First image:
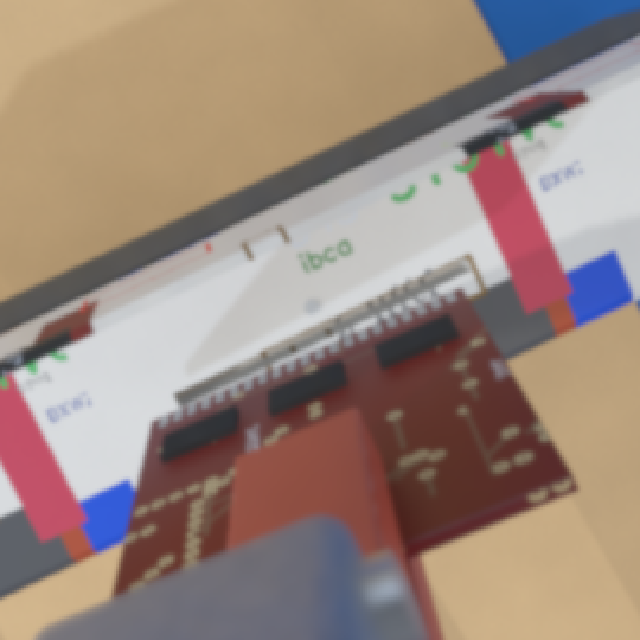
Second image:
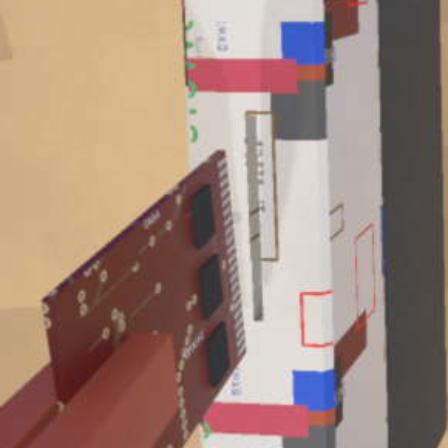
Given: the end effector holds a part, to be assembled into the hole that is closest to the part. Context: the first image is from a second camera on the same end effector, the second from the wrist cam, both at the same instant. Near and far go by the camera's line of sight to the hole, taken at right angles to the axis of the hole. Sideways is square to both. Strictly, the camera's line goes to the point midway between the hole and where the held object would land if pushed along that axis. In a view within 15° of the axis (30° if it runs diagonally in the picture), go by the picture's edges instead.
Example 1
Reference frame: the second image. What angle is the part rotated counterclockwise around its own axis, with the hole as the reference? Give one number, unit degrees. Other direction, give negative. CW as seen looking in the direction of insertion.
0

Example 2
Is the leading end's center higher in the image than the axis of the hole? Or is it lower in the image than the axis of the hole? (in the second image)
lower

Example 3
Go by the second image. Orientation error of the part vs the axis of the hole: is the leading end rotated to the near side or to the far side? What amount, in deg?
0°
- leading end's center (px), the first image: (306, 359)
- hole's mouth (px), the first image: (322, 332)
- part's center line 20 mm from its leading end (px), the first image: (313, 419)
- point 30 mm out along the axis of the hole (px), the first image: (356, 381)
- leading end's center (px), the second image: (232, 253)
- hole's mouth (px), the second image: (254, 219)
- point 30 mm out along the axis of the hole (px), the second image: (173, 272)
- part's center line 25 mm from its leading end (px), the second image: (173, 321)
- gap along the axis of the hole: 0.010 m
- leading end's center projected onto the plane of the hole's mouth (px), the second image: (256, 236)
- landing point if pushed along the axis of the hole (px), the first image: (298, 345)
